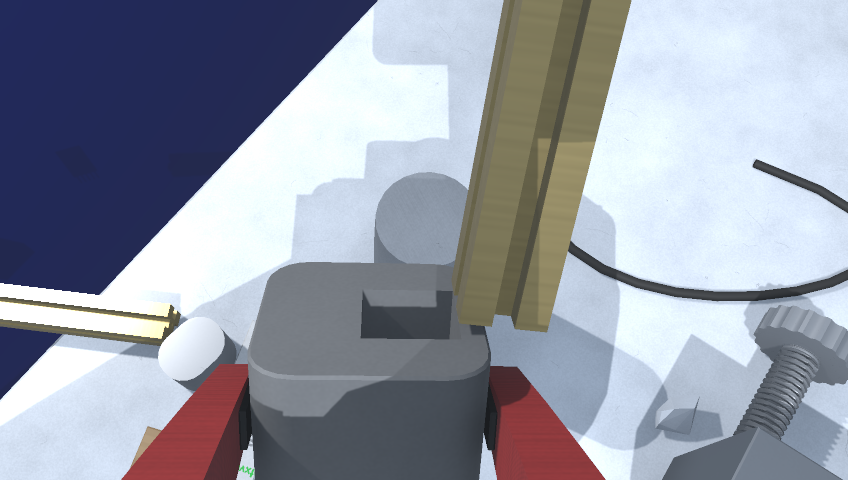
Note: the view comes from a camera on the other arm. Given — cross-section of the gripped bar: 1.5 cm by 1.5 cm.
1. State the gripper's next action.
Tilt the gripped bar's tail end 5.9 degrees to the left, pivoting on its tip. Move the gripped bar 15.1 mm to the left and 2.3 mm toward the viewer. Then slide it straight in.

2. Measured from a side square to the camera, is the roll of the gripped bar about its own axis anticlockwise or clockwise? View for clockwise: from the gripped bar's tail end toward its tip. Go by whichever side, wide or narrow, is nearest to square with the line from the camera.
Anticlockwise
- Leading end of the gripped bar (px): (497, 305)
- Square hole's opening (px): (409, 313)
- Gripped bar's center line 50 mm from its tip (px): (560, 13)
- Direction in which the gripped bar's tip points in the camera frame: [-0.15, 0.90, 0.42]
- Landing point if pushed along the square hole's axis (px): (496, 313)
